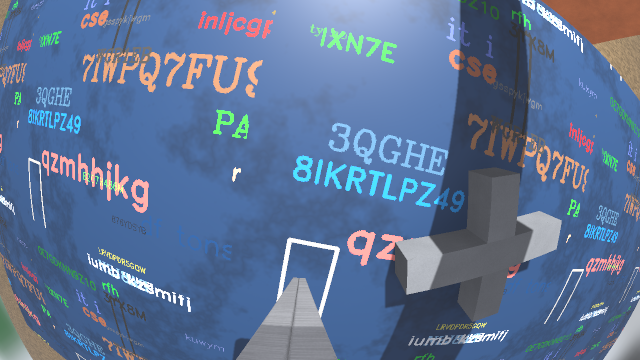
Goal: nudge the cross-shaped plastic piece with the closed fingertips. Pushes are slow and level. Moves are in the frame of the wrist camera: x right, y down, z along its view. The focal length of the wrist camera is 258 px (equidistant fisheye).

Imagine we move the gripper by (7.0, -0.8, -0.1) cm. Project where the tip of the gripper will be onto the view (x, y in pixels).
(435, 268)

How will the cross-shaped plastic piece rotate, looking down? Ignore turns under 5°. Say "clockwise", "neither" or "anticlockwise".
neither

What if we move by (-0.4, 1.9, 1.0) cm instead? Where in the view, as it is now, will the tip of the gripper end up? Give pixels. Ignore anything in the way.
(294, 310)
